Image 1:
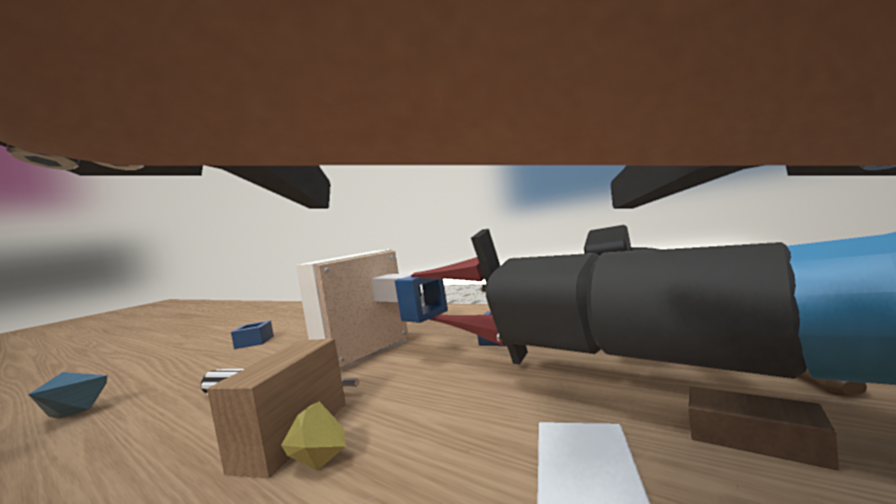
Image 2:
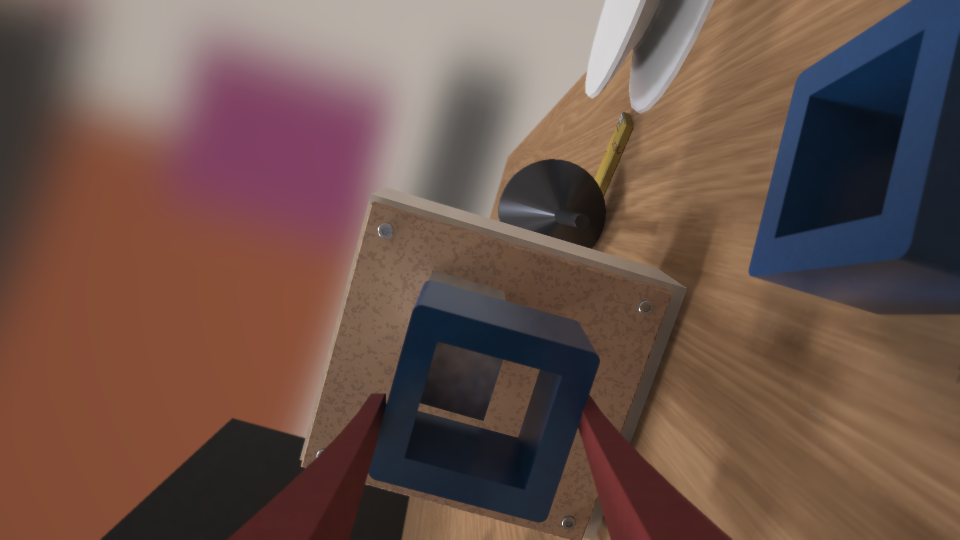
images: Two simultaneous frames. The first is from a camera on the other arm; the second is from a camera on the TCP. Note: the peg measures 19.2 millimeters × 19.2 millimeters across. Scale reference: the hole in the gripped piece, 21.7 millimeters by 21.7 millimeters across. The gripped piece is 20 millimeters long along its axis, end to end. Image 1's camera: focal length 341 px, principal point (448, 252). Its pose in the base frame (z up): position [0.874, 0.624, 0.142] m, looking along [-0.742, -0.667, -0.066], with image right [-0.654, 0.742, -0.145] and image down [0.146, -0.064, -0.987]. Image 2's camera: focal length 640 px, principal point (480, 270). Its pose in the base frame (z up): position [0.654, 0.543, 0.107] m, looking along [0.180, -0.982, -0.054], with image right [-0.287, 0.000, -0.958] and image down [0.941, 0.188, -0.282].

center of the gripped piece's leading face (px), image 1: (412, 295)
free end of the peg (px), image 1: (411, 287)
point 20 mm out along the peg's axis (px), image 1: (429, 287)
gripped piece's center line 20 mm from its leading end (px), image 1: (430, 296)
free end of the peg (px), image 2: (451, 365)
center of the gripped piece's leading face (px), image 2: (481, 375)
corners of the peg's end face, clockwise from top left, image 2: (418, 307), (511, 334), (483, 421), (392, 395)
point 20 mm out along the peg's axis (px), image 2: (446, 404)
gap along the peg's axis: 0.1 mm
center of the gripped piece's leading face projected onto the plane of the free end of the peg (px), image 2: (481, 375)
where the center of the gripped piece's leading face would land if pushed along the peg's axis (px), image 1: (412, 295)

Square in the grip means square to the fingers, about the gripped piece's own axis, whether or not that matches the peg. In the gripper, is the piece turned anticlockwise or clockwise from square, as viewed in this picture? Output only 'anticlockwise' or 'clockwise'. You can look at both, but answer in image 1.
clockwise

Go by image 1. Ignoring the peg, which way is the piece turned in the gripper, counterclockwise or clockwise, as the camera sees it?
It's turned clockwise in the gripper.

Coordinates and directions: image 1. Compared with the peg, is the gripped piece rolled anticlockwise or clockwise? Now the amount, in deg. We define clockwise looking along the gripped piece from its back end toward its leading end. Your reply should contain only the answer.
anticlockwise, 1°

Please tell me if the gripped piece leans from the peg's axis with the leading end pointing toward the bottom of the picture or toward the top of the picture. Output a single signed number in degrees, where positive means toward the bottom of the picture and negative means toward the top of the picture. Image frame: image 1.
0

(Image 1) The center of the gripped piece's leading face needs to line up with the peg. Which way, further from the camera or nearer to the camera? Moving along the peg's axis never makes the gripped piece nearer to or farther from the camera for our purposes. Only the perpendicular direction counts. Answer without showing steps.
nearer

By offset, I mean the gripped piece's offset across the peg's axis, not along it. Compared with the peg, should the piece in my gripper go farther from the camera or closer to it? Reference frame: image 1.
It should go closer to the camera.
